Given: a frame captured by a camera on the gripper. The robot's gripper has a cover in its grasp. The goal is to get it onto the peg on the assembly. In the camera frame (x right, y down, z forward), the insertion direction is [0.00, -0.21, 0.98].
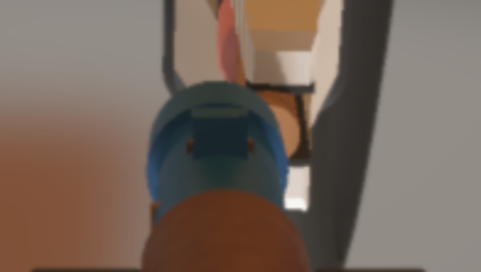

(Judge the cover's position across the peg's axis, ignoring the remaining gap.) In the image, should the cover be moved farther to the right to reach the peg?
Yes

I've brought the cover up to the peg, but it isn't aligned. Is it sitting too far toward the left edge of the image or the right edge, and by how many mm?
The left edge, 6.7 mm

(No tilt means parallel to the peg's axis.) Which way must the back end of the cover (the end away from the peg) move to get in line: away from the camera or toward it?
Away from the camera

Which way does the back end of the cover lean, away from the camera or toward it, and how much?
Toward the camera, 4 degrees.

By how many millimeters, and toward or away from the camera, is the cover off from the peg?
3.3 mm toward the camera.

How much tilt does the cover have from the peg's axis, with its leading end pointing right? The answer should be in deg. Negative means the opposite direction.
-2

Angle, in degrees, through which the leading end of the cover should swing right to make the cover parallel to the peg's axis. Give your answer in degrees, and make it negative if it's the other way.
2
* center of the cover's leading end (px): (215, 144)
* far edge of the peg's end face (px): (269, 163)
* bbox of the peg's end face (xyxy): [238, 105, 299, 163]
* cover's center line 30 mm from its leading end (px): (222, 235)
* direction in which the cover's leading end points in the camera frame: [-0.03, -0.14, 0.99]
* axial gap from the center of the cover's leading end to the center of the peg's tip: 11.3 mm
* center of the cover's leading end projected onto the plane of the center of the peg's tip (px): (216, 112)
